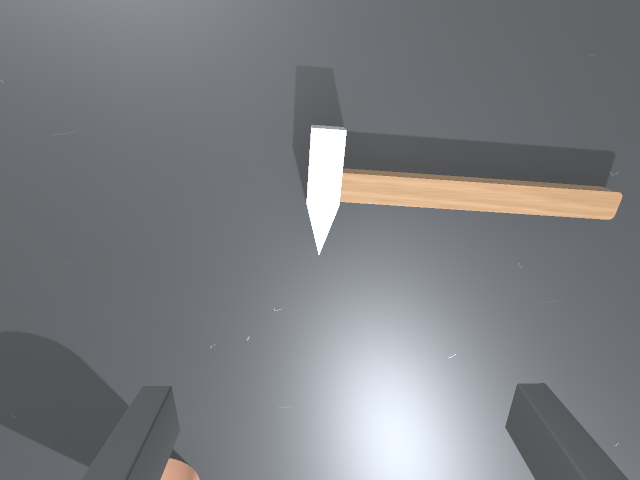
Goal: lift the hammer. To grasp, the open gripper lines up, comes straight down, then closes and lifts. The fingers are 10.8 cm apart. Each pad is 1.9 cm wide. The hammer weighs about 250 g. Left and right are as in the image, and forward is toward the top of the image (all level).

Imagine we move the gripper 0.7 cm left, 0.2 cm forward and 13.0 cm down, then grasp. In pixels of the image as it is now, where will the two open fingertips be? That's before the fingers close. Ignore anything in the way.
(235, 243) and (401, 243)

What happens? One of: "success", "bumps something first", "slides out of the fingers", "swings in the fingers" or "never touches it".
never touches it
